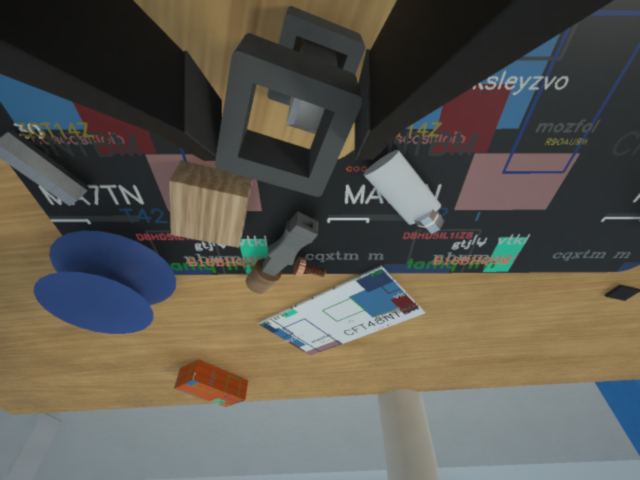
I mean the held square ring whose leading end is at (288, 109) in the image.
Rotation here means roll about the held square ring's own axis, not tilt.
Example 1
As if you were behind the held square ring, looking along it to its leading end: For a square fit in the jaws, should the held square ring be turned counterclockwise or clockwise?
Counterclockwise
